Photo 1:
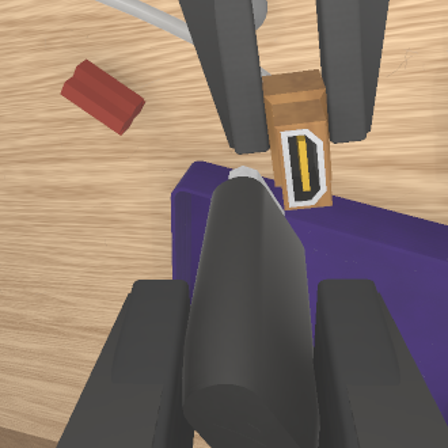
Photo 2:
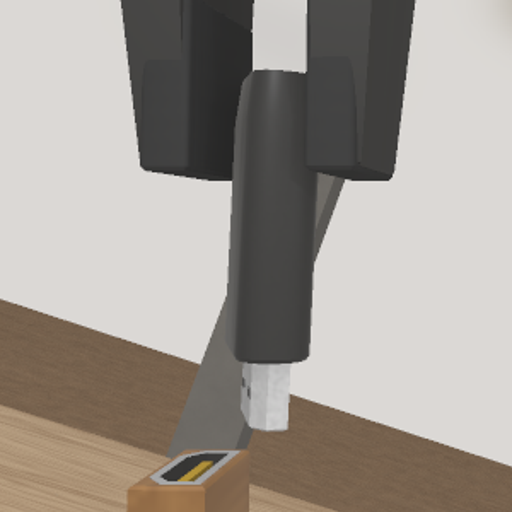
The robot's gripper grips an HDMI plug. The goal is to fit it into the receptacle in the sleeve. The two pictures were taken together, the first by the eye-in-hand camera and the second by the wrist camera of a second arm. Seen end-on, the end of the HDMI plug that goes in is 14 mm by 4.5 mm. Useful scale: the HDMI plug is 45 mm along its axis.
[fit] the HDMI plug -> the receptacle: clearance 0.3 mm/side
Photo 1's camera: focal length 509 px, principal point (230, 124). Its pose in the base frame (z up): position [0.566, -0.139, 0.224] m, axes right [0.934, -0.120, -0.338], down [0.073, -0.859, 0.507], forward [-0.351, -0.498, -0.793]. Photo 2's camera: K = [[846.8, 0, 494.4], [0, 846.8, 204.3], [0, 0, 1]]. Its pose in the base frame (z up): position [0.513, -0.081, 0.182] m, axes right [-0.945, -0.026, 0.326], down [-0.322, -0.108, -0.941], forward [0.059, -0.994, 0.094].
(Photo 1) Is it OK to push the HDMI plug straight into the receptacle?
Not yet. Swing the HDMI plug's rear end 2° right, pivoting on its leading end. Turn it 23° clockwise, as seen from its rear end. Shift the HDMI plug 8.8 mm right and 0.7 mm closer to the camera. Then guide it straight in.
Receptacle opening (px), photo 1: (304, 168)
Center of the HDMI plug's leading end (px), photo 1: (260, 195)
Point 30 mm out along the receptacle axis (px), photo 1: (327, 283)
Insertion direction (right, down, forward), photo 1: [0.03, -0.45, 0.89]
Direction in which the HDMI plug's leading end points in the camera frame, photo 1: [0.07, -0.42, 0.90]
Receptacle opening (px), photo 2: (193, 466)
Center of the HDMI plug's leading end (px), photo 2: (262, 418)
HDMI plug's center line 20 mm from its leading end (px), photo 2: (269, 269)
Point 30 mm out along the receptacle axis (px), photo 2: (198, 240)
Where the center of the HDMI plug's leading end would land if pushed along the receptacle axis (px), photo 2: (261, 465)
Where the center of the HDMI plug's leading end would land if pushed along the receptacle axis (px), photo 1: (259, 176)
